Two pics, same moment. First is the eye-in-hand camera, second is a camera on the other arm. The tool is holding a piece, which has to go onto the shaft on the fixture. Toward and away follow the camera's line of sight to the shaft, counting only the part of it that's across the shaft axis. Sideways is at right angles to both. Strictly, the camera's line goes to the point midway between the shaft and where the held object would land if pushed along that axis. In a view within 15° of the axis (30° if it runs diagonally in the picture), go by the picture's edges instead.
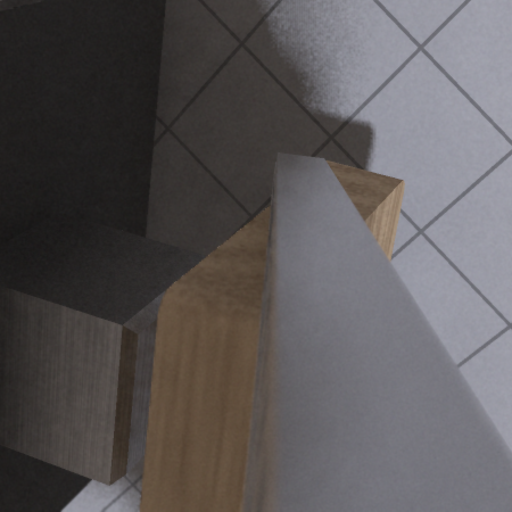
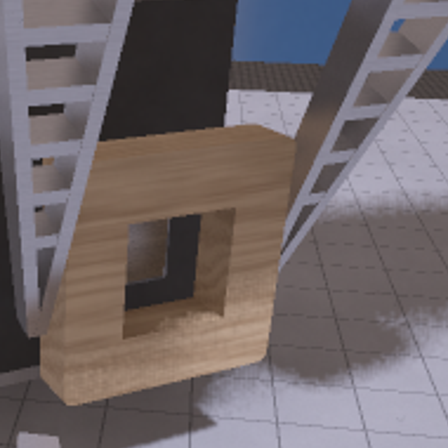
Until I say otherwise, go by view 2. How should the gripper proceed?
It's lined up and straight, so slide it straight on.
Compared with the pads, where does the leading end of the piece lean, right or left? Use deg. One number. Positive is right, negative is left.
0
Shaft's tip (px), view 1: (170, 369)
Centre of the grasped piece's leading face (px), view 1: (234, 392)
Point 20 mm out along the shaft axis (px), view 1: (312, 417)
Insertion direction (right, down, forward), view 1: [-0.92, -0.26, 0.28]
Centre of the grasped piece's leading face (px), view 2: (149, 254)
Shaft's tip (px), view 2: (127, 239)
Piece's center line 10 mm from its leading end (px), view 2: (174, 271)
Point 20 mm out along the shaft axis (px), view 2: (176, 273)
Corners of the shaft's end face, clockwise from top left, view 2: (87, 201), (170, 188), (163, 275), (84, 290)
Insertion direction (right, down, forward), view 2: [-0.43, -0.45, 0.78]
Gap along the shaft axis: 9.4 mm
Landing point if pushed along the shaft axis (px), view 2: (127, 239)
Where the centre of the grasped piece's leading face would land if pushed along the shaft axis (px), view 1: (169, 370)
